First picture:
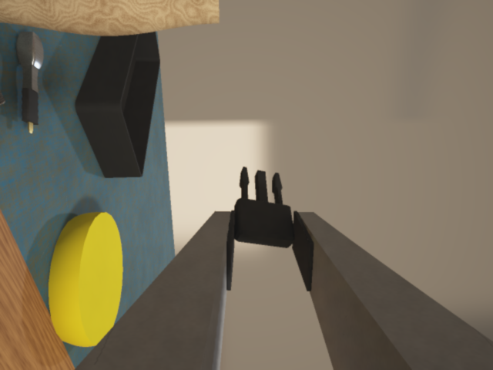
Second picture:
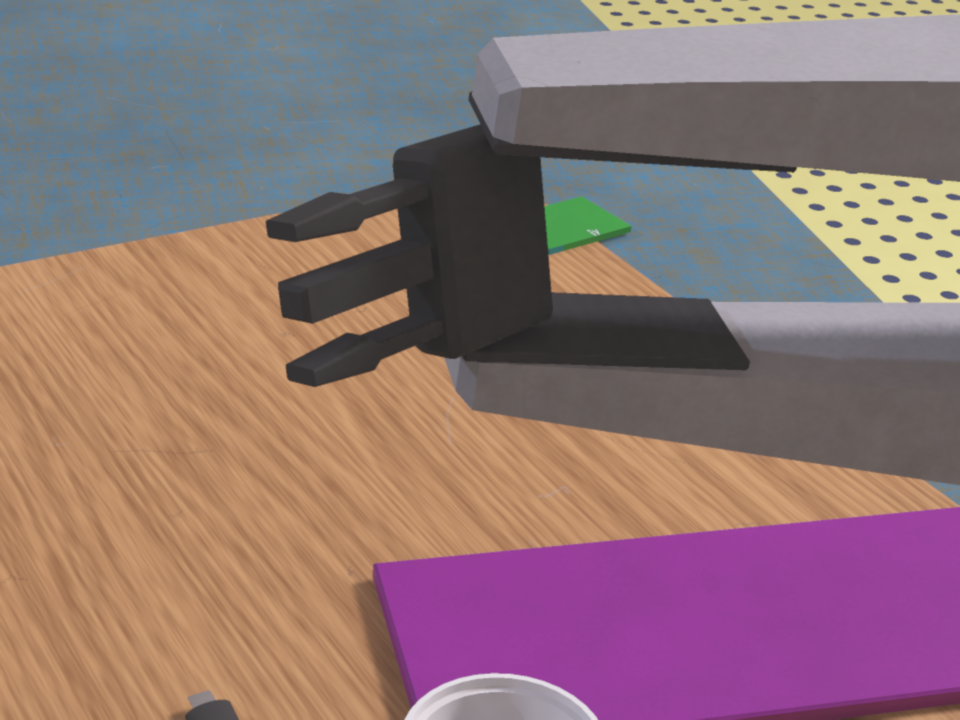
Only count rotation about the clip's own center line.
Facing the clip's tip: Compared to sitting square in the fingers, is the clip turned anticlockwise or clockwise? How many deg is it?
anticlockwise, 15.9°

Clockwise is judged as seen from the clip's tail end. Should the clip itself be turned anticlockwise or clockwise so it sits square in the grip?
anticlockwise

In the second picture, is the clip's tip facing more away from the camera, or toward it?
toward

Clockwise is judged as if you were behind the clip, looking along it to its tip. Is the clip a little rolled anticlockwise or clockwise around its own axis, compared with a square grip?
clockwise

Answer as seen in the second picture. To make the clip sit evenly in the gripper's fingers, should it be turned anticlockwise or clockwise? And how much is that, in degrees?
clockwise, 15.9°
